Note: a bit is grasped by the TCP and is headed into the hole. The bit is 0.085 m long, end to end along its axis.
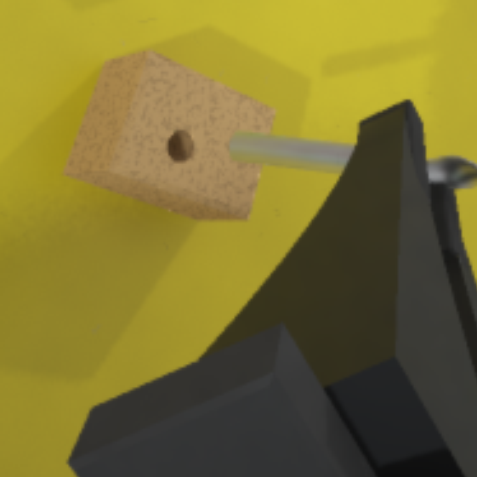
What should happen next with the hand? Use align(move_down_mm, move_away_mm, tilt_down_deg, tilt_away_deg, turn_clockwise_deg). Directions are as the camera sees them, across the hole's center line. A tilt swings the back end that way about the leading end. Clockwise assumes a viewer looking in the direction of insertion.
align(-1.3, 2.4, -11, -19, 0)
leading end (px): (235,145)
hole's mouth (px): (181,146)
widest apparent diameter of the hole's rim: 32 px
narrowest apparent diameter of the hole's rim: 27 px
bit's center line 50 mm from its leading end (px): (435,169)
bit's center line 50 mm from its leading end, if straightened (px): (393,128)
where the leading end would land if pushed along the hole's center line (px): (173,152)
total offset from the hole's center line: 3 mm
